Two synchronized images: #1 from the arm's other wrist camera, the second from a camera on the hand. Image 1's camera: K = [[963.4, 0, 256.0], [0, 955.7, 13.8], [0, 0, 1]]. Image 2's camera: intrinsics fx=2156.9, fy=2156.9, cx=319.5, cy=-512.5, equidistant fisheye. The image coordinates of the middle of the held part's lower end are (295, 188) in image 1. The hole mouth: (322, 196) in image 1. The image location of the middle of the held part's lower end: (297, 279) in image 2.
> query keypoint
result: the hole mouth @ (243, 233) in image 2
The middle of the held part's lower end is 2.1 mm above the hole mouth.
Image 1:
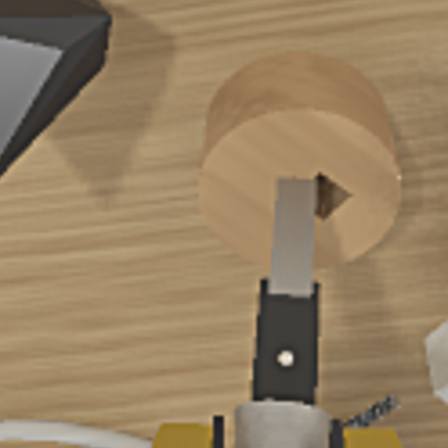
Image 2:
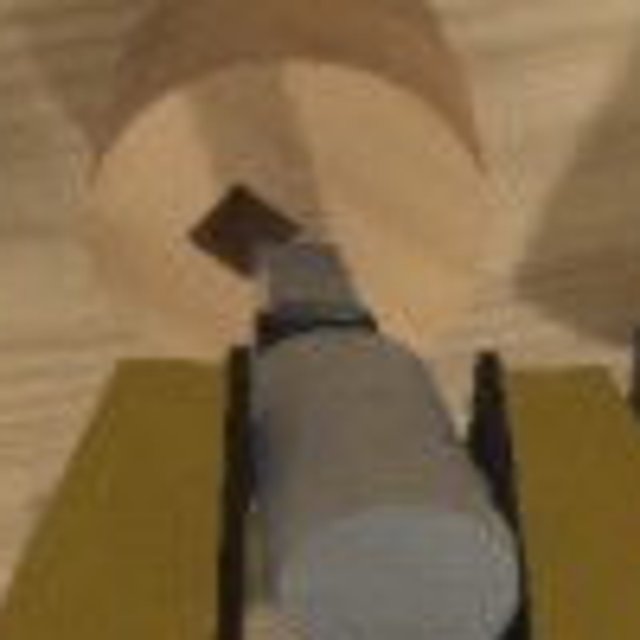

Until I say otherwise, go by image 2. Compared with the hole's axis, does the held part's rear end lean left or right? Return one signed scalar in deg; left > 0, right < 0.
-3
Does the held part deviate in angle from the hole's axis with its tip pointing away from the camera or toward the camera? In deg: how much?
away, 20 degrees
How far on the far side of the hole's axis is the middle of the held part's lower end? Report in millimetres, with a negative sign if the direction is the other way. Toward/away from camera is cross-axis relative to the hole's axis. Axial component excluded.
3.2
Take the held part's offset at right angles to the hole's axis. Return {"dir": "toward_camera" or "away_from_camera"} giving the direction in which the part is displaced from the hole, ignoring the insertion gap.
{"dir": "away_from_camera"}
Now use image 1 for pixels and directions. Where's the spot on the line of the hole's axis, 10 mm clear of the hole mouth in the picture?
(324, 238)
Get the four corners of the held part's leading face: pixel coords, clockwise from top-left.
(277, 176), (316, 179), (314, 200), (275, 197)
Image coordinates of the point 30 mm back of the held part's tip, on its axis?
(284, 376)
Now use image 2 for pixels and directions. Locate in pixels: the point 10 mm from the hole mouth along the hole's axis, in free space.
(242, 302)
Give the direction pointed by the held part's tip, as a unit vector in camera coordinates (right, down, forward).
[-0.08, 0.13, 0.99]
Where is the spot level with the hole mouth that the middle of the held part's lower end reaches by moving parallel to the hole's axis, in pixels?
(296, 265)
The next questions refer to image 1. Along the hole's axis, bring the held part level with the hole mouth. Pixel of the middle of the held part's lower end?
(295, 180)
